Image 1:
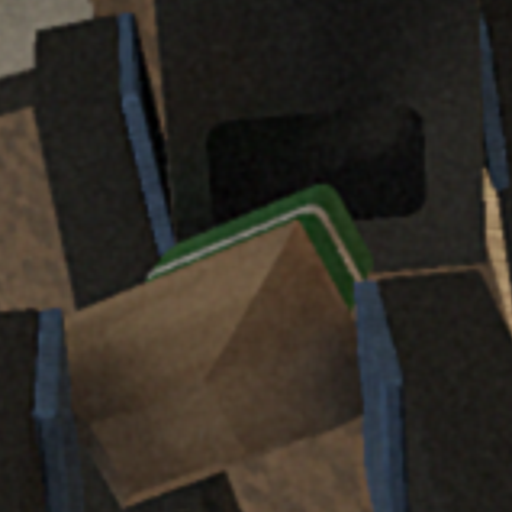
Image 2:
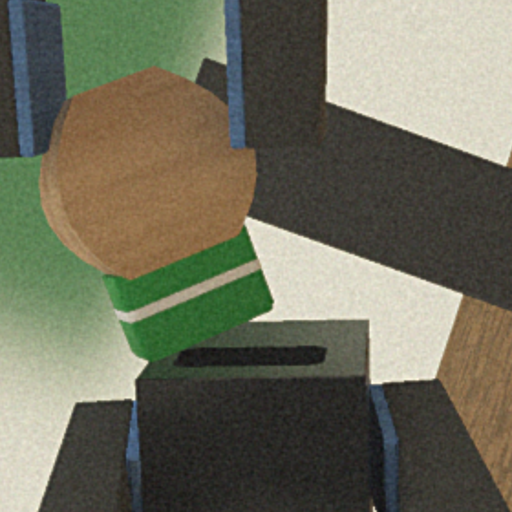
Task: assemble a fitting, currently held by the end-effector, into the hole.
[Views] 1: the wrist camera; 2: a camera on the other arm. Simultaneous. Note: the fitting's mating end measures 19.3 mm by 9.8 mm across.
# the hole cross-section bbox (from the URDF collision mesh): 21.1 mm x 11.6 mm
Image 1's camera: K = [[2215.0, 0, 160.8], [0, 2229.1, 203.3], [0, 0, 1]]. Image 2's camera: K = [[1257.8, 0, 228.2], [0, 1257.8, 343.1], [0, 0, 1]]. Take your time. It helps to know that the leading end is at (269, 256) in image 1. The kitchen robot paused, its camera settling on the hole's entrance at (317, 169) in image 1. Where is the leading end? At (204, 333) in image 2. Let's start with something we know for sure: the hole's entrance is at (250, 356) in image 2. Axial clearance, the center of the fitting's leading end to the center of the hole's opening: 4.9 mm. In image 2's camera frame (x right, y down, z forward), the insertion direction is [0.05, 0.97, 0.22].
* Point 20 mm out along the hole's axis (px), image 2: (244, 214)
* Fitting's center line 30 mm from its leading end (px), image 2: (123, 122)
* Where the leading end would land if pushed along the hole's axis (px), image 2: (206, 368)
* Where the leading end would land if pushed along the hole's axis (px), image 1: (266, 235)

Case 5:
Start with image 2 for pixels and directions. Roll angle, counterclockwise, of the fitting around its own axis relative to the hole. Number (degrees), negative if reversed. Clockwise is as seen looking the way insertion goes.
25

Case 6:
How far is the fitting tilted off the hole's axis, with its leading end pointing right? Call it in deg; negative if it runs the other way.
18

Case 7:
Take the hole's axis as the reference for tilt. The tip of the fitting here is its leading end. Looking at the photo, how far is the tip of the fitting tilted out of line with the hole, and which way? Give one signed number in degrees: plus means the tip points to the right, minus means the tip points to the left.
18°

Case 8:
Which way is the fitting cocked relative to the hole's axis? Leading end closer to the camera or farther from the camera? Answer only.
Closer

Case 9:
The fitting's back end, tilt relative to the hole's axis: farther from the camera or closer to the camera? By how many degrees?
Farther, 2°

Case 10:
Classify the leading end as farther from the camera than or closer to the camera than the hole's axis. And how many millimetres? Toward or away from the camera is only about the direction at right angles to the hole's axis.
Closer, 5.8 mm

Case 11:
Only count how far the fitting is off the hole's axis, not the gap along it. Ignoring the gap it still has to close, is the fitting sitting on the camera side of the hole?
Yes

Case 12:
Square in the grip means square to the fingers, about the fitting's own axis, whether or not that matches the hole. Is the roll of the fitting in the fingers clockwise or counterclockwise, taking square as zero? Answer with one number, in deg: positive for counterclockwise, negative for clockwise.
25

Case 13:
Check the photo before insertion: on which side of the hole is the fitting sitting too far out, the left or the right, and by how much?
The left, 6.2 mm

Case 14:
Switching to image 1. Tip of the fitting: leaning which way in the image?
Right

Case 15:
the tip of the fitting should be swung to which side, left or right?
left
